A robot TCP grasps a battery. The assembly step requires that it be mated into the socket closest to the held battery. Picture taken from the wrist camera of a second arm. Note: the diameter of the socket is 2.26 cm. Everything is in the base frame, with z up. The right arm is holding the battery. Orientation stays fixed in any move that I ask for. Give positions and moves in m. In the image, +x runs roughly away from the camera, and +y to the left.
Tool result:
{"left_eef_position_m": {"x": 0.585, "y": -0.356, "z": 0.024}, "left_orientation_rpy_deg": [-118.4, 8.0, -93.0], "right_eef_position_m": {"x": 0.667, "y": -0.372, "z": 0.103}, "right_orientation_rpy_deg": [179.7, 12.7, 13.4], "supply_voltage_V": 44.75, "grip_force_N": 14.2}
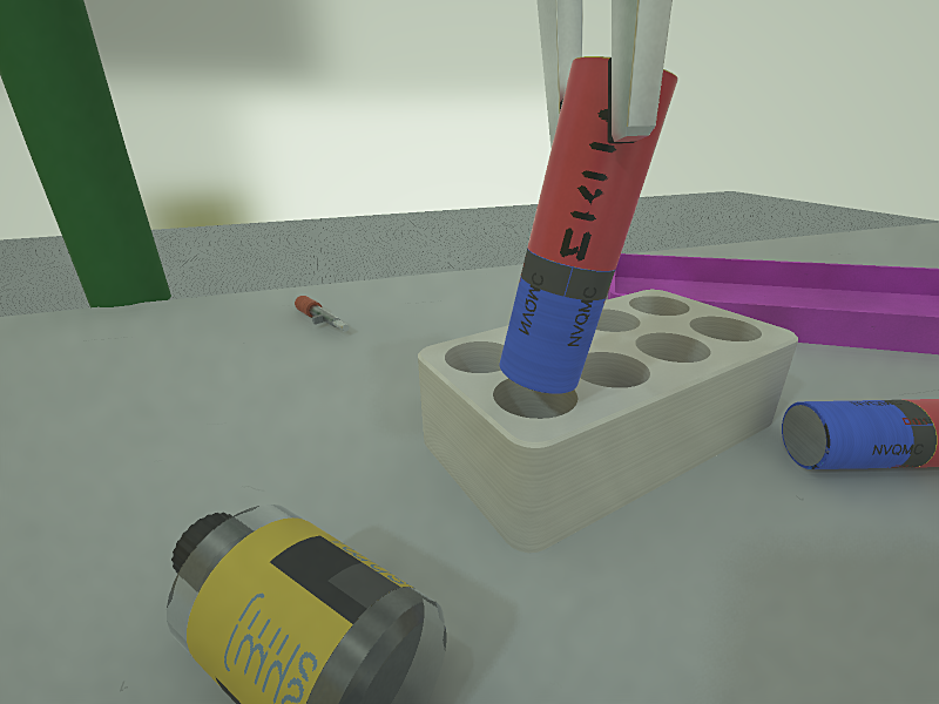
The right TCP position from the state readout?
{"x": 0.667, "y": -0.372, "z": 0.103}
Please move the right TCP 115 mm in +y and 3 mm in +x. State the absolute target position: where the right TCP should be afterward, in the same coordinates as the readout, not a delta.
{"x": 0.670, "y": -0.257, "z": 0.103}
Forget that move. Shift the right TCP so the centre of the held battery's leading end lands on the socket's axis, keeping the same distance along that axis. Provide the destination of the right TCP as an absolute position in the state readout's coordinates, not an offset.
{"x": 0.667, "y": -0.371, "z": 0.103}
